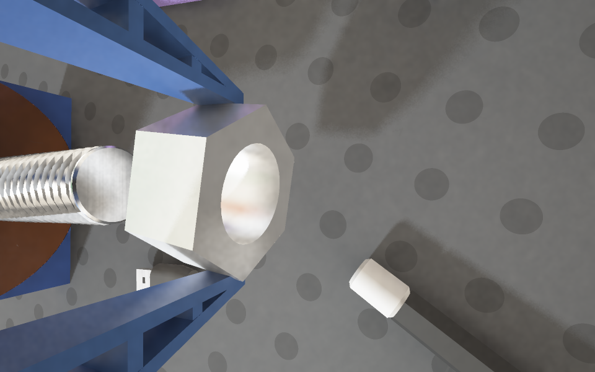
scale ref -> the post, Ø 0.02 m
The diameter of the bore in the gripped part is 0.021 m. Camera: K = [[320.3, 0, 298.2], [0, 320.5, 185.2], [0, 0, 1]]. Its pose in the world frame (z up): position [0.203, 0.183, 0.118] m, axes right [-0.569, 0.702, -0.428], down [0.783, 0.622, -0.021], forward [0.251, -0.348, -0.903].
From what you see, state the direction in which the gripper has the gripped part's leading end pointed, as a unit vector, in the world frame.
[0.51, -0.86, 0.00]

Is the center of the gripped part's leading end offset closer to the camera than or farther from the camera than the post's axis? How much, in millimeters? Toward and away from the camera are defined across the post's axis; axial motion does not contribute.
Farther, 4.3 mm

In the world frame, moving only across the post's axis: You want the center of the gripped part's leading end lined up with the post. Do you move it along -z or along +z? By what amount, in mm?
+z, 4.3 mm

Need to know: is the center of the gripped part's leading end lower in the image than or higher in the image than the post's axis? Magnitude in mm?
Lower, 0.3 mm

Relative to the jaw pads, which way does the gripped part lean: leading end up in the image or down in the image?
Up

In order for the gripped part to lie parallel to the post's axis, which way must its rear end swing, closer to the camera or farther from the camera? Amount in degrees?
Farther, 1 degree

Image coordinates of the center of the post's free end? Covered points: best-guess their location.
(115, 184)

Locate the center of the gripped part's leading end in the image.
(192, 183)

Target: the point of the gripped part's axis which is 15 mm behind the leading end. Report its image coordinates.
(246, 192)

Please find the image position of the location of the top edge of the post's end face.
(113, 147)

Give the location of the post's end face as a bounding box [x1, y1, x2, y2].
[76, 147, 146, 221]

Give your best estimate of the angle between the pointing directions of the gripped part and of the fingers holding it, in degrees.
89 degrees

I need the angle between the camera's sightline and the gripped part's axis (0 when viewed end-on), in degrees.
47 degrees

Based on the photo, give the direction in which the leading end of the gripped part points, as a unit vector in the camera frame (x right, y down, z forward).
[-0.89, -0.14, 0.43]

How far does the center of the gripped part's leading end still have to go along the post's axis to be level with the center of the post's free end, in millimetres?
20.8 mm

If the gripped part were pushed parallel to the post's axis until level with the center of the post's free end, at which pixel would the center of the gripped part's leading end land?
(130, 185)
